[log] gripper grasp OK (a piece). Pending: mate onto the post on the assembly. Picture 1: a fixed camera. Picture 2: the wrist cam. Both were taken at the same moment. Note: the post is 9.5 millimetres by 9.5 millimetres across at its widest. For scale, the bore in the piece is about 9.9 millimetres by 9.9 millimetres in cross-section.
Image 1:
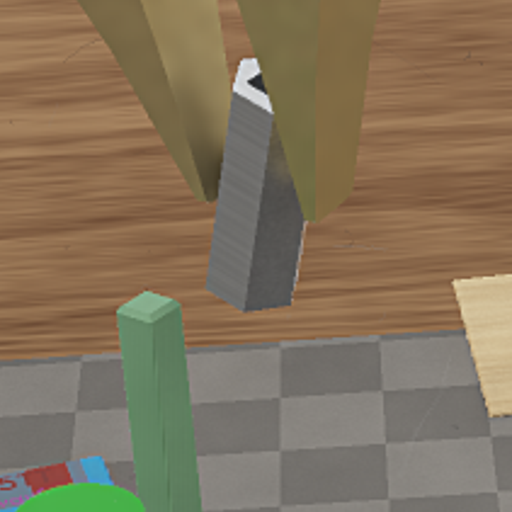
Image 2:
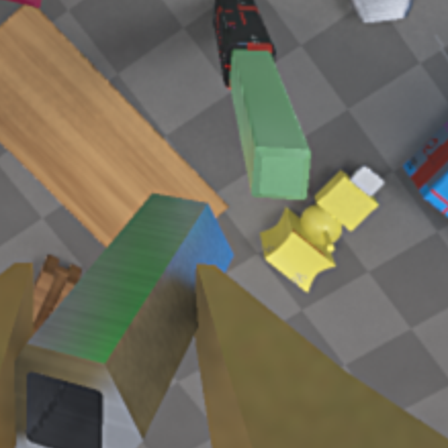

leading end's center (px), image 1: [251, 282]
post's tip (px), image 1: [147, 302]
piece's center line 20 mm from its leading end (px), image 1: [263, 203]
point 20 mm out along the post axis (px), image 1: [137, 212]
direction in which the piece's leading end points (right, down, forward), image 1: [-0.12, 0.75, 0.65]
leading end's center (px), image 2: [177, 242]
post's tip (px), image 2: [281, 176]
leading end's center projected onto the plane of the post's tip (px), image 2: [177, 233]
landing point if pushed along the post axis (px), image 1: [253, 298]
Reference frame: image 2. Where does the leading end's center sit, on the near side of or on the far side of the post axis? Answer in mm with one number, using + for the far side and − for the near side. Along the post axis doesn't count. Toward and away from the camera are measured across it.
+8.8
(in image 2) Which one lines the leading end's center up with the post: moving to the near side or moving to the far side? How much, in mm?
8.8 mm to the near side
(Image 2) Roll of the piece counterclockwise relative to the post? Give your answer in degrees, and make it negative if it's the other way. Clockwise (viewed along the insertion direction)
0
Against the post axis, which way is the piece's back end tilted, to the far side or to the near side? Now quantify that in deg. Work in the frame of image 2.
5° to the near side
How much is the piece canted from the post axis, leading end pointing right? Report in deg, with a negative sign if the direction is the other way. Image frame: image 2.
+15
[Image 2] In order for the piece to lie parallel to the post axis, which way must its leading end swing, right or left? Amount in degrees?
15° left
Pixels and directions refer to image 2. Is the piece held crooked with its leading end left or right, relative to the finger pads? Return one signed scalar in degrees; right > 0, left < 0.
+20
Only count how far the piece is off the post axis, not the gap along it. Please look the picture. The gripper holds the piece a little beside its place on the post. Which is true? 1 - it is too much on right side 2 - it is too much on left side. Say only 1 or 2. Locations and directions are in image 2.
2
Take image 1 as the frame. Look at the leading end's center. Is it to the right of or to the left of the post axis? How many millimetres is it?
20.8 mm right
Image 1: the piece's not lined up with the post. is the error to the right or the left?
to the right
